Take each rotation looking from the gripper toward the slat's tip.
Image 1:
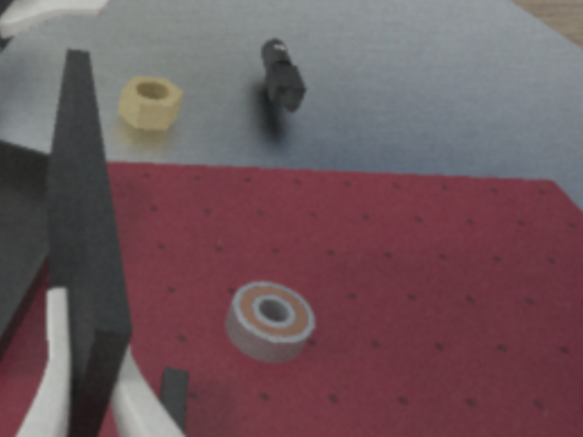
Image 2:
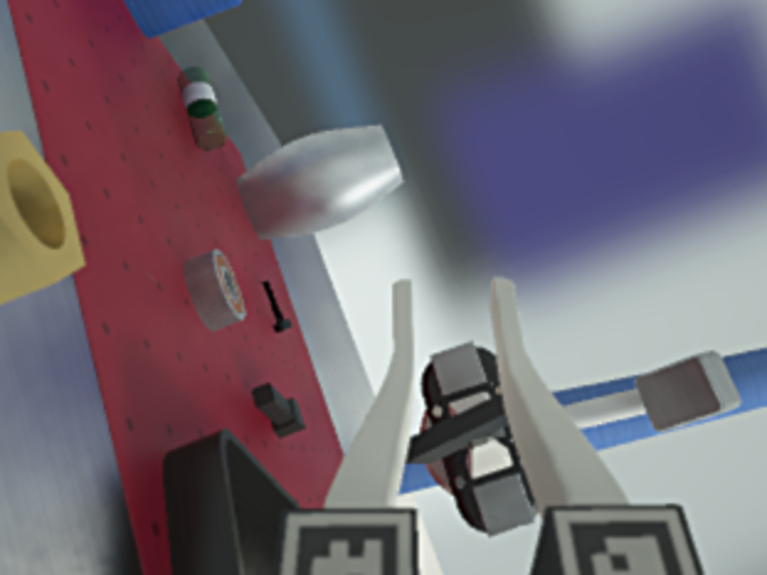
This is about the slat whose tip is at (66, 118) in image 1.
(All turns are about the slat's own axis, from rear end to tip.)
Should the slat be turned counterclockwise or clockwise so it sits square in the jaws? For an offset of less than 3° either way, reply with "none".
counterclockwise
